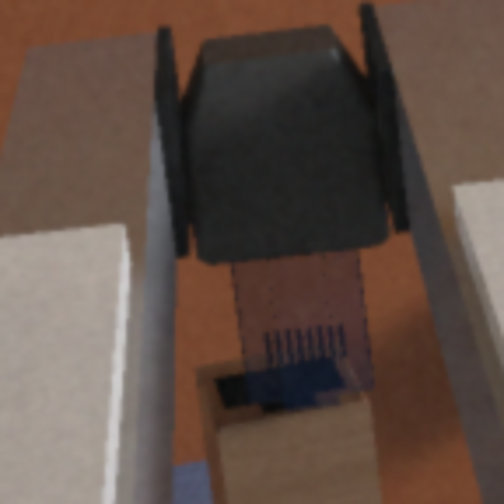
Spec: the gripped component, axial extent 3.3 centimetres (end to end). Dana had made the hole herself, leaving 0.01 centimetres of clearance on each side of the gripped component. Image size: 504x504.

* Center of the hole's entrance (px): (279, 382)
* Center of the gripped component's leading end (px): (310, 382)
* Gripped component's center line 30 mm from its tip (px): (272, 78)
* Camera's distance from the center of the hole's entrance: 20.4 cm
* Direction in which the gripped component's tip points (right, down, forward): [0.13, 0.97, 0.22]
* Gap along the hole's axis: 2 mm
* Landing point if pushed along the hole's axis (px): (312, 405)
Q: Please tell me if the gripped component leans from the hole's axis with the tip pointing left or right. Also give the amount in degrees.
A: 0°
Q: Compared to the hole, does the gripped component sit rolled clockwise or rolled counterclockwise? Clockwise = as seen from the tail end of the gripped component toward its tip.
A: Clockwise
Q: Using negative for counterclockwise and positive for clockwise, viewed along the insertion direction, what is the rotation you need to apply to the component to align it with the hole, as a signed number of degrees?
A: -9°
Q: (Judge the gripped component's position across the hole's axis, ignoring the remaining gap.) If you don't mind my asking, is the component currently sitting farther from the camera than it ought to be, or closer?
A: closer
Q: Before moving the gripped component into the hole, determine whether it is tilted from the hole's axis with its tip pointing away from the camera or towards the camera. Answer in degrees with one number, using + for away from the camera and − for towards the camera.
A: 0
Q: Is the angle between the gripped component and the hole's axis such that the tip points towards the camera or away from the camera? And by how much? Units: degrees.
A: 0°
